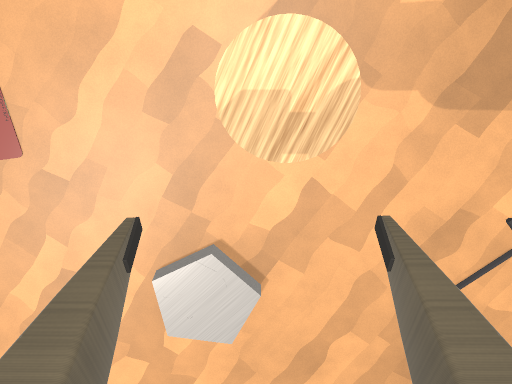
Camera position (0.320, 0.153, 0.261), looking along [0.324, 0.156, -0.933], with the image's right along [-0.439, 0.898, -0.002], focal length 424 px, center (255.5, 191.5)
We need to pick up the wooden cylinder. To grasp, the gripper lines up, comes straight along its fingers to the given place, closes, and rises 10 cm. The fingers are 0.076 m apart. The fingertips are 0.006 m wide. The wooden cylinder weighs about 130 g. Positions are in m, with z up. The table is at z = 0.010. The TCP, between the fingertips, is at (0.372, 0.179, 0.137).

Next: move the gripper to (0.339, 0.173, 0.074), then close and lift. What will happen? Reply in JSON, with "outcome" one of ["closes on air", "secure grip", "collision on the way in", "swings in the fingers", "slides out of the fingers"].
{"outcome": "secure grip"}

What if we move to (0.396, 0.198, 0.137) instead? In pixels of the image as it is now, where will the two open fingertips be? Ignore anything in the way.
(168, 300) and (385, 299)

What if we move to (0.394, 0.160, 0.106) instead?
(96, 215) and (285, 214)

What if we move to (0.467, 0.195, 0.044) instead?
(150, 294) and (275, 294)

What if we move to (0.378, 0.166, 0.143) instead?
(90, 230) and (335, 228)
